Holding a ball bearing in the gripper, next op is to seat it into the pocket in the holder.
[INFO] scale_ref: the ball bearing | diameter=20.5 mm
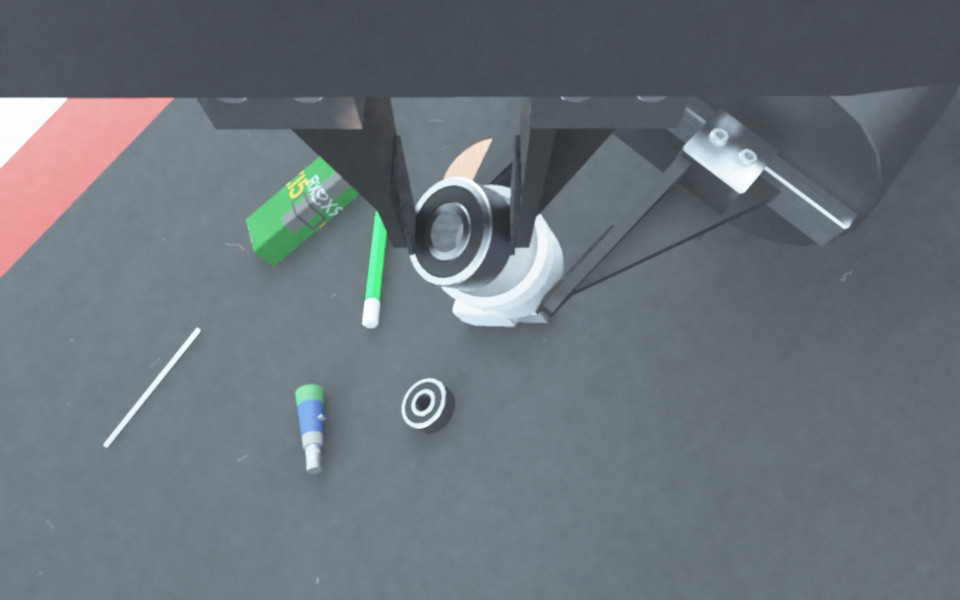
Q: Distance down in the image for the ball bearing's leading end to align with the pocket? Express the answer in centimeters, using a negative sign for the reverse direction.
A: +0.05
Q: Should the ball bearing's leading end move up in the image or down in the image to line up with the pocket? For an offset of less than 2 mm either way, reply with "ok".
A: ok
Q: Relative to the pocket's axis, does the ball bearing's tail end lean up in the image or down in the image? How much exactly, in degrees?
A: down, 1°
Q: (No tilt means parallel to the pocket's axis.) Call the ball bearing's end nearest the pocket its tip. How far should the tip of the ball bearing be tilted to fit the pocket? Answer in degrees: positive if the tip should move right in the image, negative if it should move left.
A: -22°
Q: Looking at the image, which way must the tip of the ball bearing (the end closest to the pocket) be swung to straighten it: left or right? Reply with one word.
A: left
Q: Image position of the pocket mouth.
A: (485, 245)
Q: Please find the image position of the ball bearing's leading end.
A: (471, 238)
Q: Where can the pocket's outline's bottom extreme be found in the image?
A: (486, 297)
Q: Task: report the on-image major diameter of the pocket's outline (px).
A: 106 px
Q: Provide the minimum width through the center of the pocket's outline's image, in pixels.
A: 99 px
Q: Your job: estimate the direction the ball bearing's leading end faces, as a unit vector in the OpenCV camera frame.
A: [0.61, 0.10, 0.79]
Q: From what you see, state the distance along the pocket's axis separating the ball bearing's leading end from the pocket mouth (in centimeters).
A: 0.46 cm
